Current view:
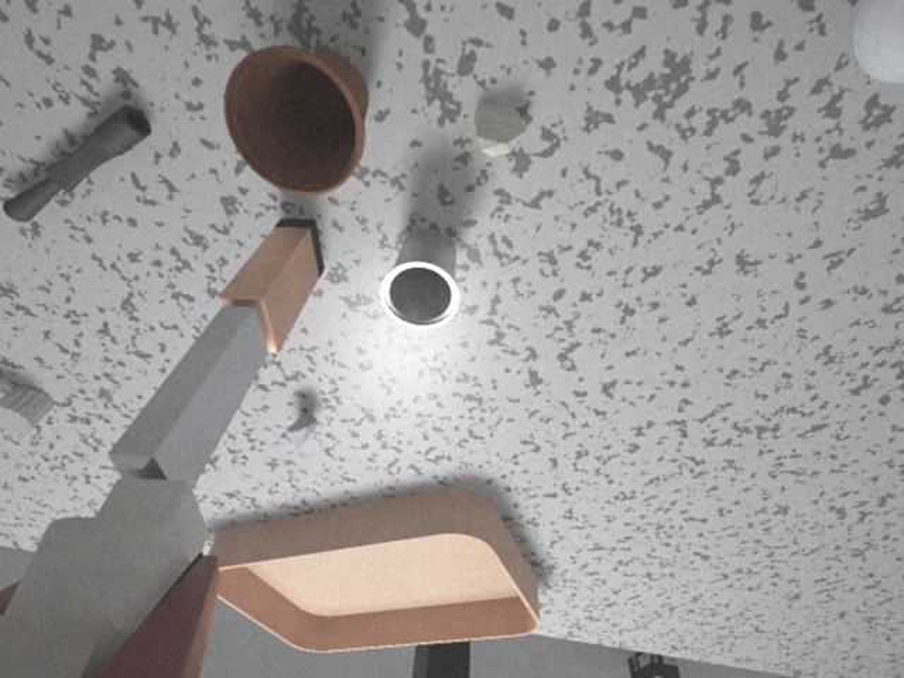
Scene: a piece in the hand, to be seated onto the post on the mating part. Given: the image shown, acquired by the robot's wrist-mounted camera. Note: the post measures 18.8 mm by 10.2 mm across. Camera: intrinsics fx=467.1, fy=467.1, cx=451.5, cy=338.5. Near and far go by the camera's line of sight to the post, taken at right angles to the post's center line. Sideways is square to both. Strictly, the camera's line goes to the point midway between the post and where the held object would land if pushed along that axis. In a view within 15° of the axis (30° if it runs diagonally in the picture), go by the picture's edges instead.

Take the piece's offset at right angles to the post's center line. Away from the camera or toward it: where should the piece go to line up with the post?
Toward it
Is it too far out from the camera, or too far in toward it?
Too far out from the camera, 1.7 mm.
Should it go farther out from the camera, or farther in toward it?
Farther in toward the camera, 1.7 mm.
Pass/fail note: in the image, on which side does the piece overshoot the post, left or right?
Right
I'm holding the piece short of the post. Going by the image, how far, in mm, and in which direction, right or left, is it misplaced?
6.6 mm, right
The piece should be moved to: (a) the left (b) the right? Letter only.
a
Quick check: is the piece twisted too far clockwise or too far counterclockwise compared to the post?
clockwise
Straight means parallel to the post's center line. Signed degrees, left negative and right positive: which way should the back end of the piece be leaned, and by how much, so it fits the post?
-5°
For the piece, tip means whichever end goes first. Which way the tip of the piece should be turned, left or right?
It should be turned to the right.
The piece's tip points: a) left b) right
a
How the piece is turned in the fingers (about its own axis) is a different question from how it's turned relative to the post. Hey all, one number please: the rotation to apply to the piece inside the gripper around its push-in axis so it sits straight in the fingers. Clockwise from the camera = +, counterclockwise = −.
-8°
